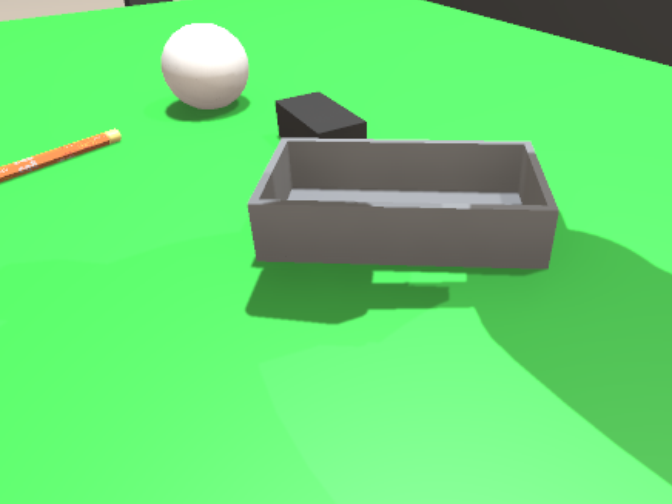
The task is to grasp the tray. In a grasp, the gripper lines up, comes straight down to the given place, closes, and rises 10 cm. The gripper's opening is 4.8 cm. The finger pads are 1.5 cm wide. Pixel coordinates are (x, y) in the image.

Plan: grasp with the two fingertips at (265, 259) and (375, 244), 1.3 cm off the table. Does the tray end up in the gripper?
No.
